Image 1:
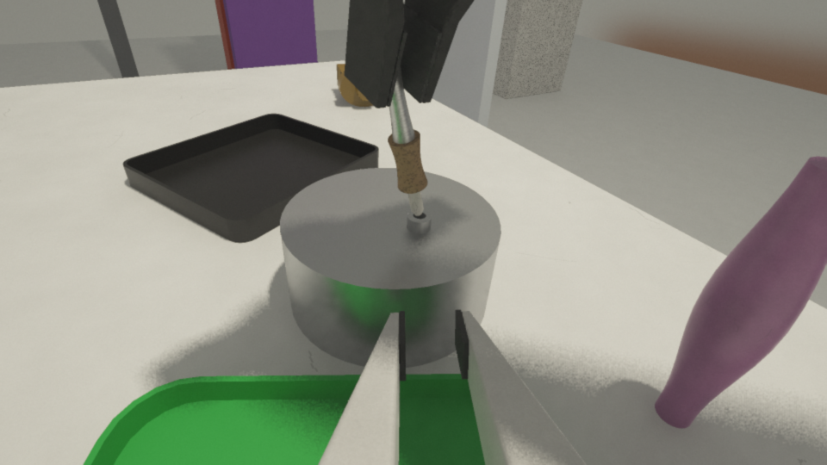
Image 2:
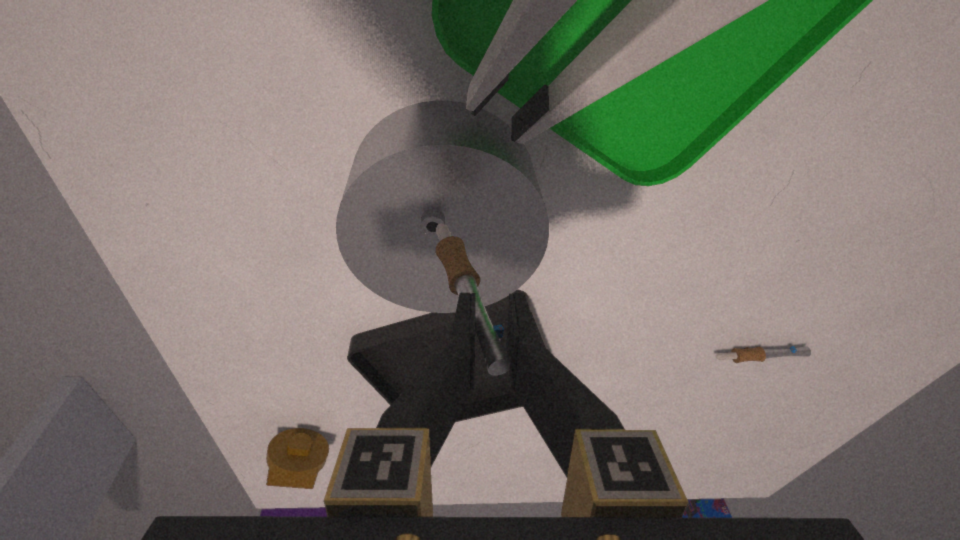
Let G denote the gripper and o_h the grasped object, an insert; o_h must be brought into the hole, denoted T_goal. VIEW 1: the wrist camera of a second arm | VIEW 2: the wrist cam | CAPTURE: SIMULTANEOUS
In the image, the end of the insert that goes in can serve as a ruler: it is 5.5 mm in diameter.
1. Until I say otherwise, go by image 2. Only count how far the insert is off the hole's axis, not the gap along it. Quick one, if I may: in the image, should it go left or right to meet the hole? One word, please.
left
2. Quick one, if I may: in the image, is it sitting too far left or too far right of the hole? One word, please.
right
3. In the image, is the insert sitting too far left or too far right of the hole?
Right
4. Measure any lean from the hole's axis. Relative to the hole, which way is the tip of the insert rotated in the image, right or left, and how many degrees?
Left, 14 degrees
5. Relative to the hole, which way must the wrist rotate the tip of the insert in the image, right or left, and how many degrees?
Right, 14 degrees
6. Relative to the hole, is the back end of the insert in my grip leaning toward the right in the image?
Yes
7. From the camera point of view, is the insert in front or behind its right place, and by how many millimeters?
In front, 4 mm
